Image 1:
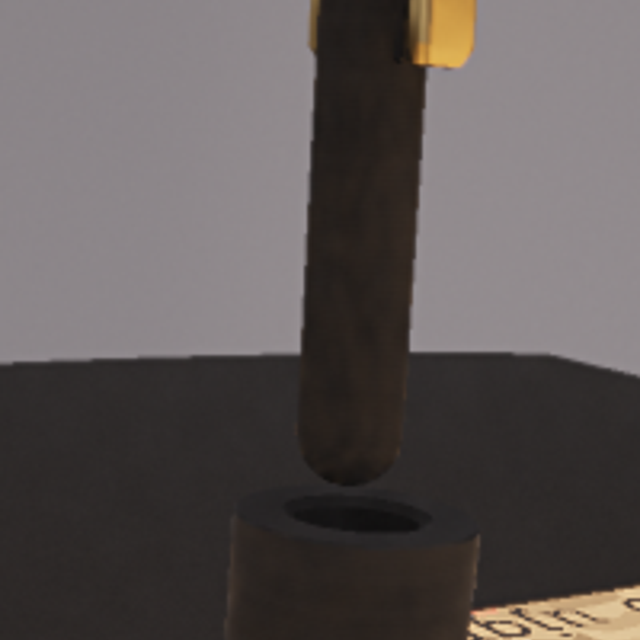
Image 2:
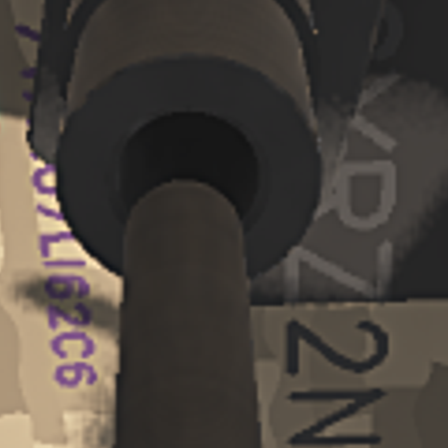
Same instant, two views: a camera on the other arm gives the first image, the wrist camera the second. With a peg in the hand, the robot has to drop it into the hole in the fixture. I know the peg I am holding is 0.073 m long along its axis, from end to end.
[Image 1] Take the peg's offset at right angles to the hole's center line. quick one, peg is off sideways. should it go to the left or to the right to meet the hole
to the right
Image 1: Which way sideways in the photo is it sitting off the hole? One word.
left
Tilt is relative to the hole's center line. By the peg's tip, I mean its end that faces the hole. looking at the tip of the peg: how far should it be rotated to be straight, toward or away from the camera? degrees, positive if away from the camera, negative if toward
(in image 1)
-2°
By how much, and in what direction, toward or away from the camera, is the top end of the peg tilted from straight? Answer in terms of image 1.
2° toward the camera
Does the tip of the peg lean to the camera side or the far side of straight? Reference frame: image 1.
It leans to the far side, by 2°.
